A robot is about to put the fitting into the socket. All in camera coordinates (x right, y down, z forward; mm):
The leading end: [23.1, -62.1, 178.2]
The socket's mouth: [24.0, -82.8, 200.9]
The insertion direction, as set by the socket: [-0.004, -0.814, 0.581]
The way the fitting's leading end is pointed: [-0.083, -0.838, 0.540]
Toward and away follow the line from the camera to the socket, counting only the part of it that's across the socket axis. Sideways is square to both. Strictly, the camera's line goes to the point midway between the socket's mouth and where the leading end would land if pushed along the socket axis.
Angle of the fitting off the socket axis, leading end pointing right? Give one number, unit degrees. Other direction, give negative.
-3.8

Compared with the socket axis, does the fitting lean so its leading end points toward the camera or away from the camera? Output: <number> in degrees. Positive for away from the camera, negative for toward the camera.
-3.6

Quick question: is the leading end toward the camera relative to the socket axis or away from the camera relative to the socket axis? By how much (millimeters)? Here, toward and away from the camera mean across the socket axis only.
toward, 6.5 mm
